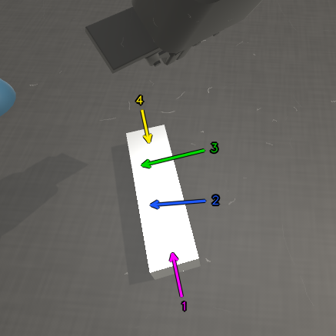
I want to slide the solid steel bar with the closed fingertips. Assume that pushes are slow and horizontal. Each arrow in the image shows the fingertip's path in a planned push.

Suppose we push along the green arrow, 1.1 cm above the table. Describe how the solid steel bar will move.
It slides, and turns counterclockwise by about 30° (seen from above).
